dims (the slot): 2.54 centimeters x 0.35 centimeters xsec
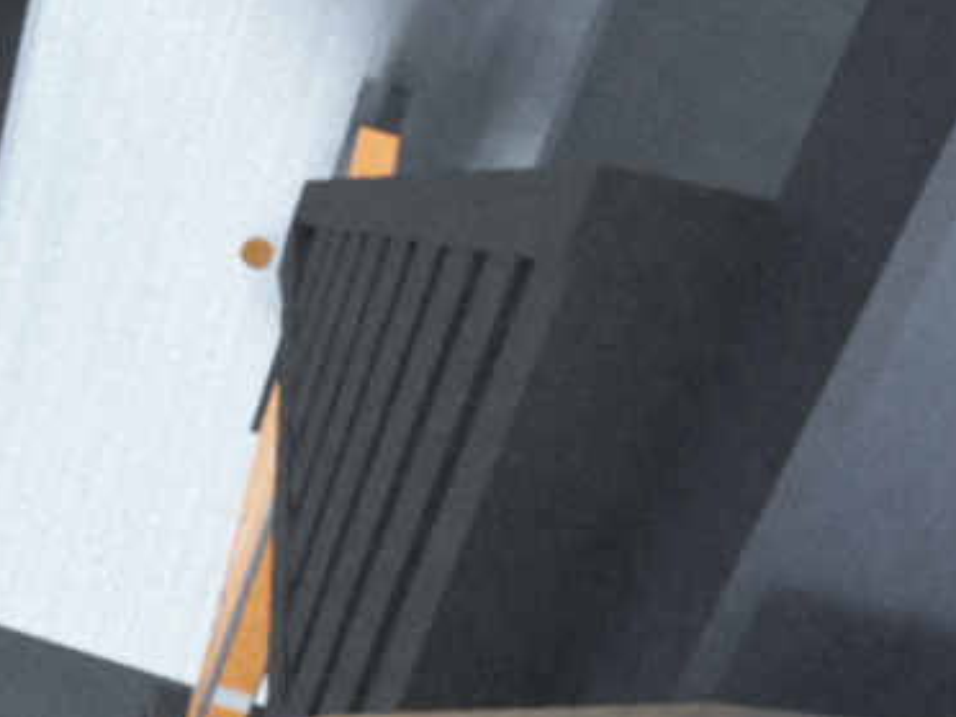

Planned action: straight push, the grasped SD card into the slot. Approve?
Yes. It's lined up and straight, so slide it straight in.
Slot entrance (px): (330, 274)
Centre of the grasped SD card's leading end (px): (319, 310)
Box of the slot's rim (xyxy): [248, 75, 423, 447]
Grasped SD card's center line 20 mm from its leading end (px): (272, 524)
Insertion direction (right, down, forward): [0.22, -0.60, 0.77]
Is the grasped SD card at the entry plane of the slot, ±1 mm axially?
No
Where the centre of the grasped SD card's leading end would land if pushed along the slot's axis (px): (329, 272)
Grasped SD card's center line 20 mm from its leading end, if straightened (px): (264, 513)
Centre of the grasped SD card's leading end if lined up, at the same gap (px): (319, 312)
